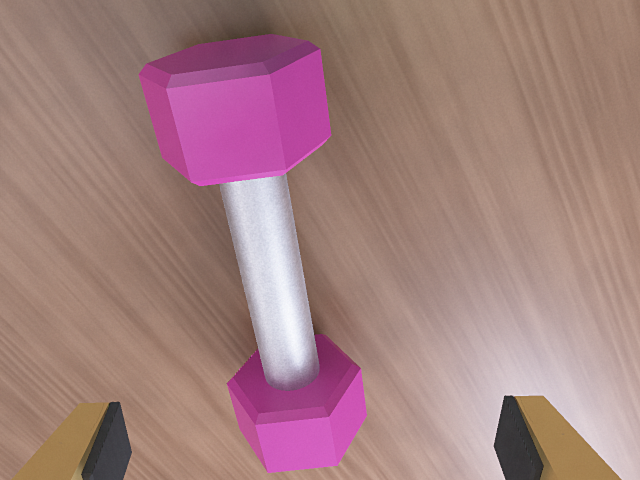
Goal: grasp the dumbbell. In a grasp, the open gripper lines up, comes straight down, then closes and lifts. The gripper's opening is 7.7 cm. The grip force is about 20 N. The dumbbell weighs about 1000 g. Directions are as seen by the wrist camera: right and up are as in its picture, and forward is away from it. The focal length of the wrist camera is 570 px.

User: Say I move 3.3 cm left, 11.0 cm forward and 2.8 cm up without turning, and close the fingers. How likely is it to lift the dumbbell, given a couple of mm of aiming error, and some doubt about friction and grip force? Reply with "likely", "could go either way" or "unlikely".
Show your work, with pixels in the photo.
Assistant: Open fingertips: (137, 265) and (330, 263)
Their height above the table: 1.9 cm
Way in: clear.
The fingers overlap it by 1.9 cm from their tips.
Width at the pads: 2.4 cm
Once gripped, the pads press on it head-on.
Weight: about 1000 g
Center of mass: (272, 274), 0.1 cm horizontally from the middle of where it's gripped
The pads can hold that.
Answer: likely

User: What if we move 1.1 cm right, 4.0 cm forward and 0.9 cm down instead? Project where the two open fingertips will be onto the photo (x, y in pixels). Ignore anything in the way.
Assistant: (217, 411) and (494, 406)
